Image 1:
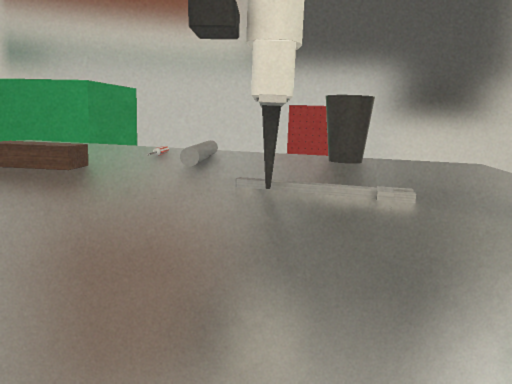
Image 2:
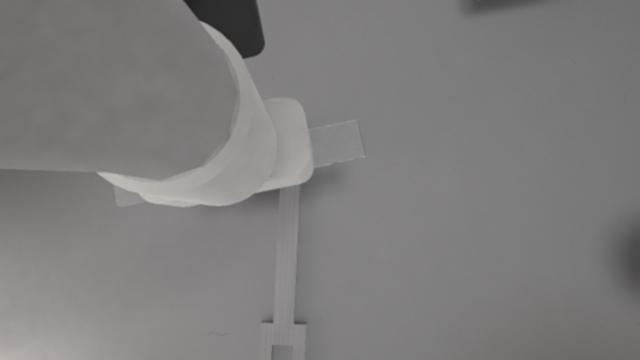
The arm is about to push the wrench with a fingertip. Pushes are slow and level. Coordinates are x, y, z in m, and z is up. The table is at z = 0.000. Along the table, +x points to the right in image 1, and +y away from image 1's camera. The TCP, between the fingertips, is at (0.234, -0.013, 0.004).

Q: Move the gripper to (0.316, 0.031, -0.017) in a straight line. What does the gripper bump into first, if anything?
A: The wrench
